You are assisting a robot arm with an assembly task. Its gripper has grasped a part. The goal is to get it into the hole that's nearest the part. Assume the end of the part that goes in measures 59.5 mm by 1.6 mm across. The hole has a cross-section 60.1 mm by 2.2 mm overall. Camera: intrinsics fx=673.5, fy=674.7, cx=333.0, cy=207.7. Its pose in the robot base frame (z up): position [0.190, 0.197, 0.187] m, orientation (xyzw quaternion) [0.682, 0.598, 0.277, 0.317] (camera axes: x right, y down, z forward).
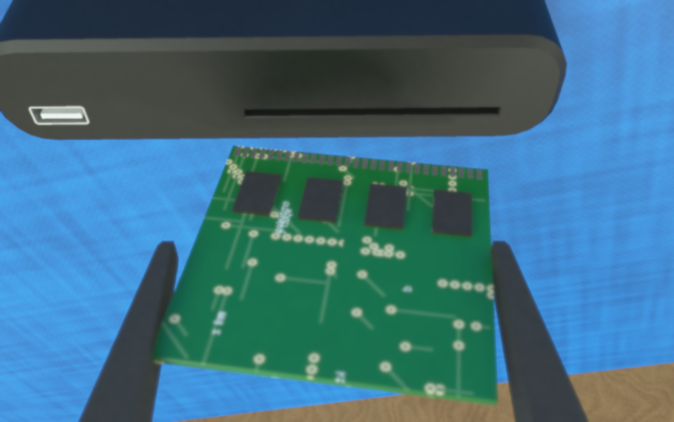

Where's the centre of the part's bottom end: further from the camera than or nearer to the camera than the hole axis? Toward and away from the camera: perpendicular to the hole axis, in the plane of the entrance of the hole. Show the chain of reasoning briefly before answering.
Leading end at x=358, y=159, hole at x=371, y=112
Gap along the axis ≈ 9.8 mm
Pushed straight in, it lands at x=357, y=130
Its miss has a component of 16.9 px further from the camera
Scale that way ≈ 3.11 px/mm
Offset = 16.9 / 3.11 = 5.4 mm
So: Further

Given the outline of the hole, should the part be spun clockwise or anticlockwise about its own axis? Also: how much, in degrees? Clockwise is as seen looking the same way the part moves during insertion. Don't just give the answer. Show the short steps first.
Across its leading end, its midline runs from x=237, y=148 to x=483, y=171
Matched to the hole, that would run from x=237, y=149 to x=483, y=169
So it's rolled about 1° clockwise
So: Anticlockwise, 1°

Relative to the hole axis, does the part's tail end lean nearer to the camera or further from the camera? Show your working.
Leading end at x=358, y=159
50 mm back along its center line: x=327, y=334
If it were straight, that would be at x=364, y=353
The difference has a component of 16.5 px nearer to the camera
At about 2.71 px/mm, that's 16.5 / 2.71 = 6.1 mm
Its tail end leans asin(6.1 / 50) = 7° that way, so its leading end points further from the camera
So: Nearer

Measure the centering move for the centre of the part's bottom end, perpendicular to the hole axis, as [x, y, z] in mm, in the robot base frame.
[-5.2, 4.0, 0.0]

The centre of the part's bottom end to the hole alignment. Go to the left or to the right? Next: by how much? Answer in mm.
Right, 3.7 mm

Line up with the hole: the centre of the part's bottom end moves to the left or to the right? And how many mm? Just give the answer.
Right, 3.7 mm

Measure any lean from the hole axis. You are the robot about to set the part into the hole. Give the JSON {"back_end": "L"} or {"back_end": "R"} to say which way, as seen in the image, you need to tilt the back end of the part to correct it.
{"back_end": "R"}

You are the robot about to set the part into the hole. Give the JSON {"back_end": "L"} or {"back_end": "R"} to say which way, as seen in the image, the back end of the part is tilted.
{"back_end": "L"}

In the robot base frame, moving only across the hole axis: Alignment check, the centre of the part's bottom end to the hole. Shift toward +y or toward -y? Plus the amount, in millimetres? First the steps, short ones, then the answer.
Move to the right ≈ 3.7 mm, along [0.06, 1.00, 0.00]
Move further from the camera ≈ -5.4 mm, along [1.00, -0.06, 0.00]
y: 3.7 × 1.0 + -5.4 × -0.06 = 4.0 mm
So: +y, 4.0 mm
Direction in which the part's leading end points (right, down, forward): [0.14, -0.68, 0.72]
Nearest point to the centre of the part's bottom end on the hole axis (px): x=373, y=141
